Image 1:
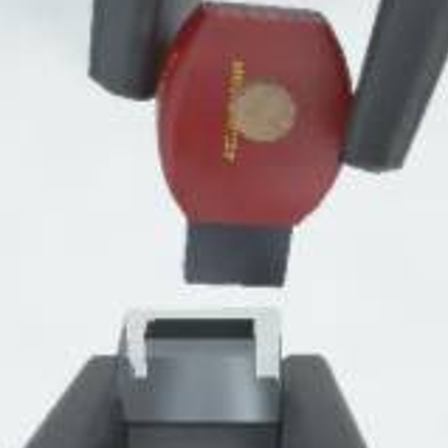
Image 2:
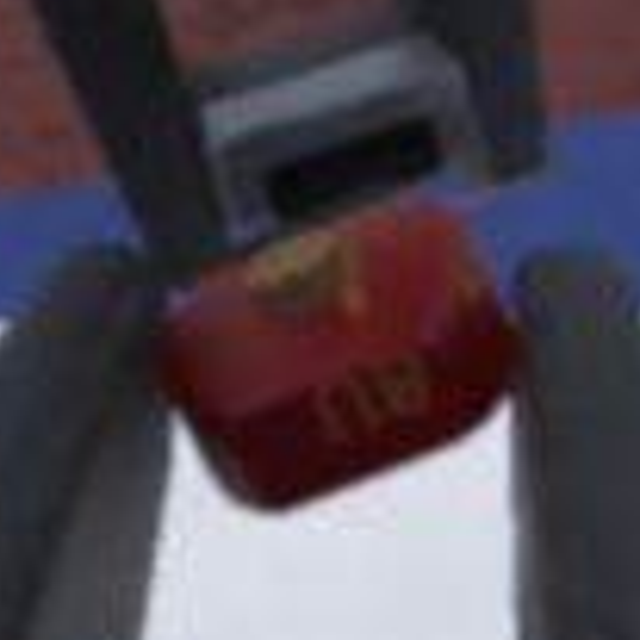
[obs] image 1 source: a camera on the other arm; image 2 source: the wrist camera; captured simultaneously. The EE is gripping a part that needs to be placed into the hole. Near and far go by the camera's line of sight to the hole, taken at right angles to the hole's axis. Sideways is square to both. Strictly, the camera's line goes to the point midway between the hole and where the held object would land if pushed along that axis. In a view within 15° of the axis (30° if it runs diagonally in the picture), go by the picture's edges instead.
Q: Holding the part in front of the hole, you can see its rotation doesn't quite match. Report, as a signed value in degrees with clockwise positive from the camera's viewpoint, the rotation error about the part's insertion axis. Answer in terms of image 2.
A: -7 degrees
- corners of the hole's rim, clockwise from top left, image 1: (147, 319), (255, 318), (255, 339), (143, 339)
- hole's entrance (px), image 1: (200, 328)
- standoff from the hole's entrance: 6.2 mm
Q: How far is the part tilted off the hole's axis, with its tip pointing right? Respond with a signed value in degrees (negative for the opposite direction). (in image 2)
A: 7
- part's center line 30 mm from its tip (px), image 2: (345, 403)
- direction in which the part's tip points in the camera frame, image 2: [-0.10, -0.31, 0.95]
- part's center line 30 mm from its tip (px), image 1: (260, 44)
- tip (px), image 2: (322, 230)
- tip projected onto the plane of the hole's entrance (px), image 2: (308, 205)
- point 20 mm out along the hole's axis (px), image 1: (194, 182)
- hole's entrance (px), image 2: (354, 170)
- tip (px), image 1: (232, 279)
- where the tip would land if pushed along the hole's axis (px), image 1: (233, 322)
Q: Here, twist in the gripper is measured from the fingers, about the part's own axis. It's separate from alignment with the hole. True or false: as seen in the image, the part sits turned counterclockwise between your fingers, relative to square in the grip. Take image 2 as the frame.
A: True
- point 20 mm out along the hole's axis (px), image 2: (407, 254)
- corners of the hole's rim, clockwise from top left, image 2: (259, 169), (431, 112), (448, 171), (278, 228)
